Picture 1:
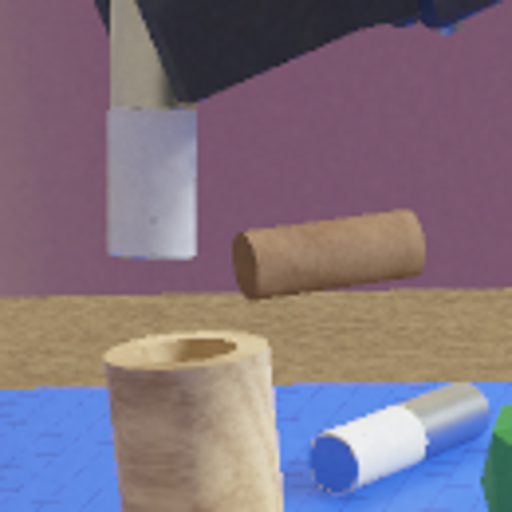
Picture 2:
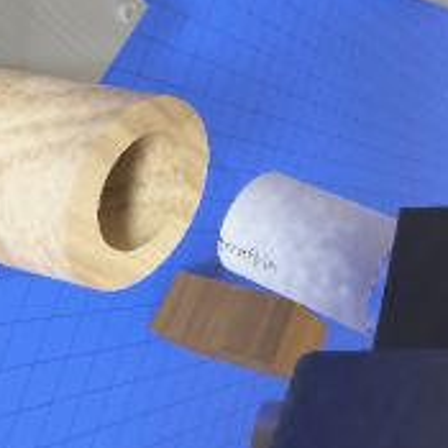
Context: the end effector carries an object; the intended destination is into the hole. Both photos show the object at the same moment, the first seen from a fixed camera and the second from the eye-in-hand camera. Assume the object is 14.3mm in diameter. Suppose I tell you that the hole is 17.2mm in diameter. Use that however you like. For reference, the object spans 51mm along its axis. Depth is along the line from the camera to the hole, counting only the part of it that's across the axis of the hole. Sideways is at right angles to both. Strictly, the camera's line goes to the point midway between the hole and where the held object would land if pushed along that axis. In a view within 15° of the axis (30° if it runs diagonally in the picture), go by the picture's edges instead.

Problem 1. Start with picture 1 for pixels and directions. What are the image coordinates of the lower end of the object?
(151, 256)
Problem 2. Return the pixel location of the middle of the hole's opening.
(186, 349)
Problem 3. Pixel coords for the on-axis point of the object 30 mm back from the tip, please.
(153, 76)
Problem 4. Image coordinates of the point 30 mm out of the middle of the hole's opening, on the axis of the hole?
(168, 174)
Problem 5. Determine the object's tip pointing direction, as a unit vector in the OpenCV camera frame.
[-0.06, 0.98, 0.17]
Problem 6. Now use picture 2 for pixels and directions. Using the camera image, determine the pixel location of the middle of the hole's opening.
(145, 189)
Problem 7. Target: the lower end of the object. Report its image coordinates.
(254, 219)
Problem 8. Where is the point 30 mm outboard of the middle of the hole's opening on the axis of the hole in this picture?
(326, 228)
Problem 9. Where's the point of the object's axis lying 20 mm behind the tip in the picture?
(366, 268)
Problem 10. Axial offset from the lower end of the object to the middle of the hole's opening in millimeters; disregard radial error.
16.0 mm
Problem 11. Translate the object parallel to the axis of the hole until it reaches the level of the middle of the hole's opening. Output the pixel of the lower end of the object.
(164, 200)
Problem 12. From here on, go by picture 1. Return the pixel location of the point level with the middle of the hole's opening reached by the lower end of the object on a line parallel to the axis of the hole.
(160, 348)
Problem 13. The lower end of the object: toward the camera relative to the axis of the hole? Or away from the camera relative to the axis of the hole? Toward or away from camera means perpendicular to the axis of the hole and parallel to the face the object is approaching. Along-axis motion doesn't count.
away
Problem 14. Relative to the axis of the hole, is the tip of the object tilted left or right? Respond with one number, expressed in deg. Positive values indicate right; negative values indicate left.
-7
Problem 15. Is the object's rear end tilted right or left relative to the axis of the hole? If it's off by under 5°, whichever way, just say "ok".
right
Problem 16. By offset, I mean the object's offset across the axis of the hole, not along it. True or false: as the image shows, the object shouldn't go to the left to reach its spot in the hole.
True
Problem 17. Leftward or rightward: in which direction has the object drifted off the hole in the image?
Leftward
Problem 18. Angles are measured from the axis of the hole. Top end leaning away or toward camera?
away
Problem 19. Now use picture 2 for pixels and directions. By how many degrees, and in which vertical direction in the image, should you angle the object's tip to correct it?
9° down
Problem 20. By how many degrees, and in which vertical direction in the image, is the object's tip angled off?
9° up
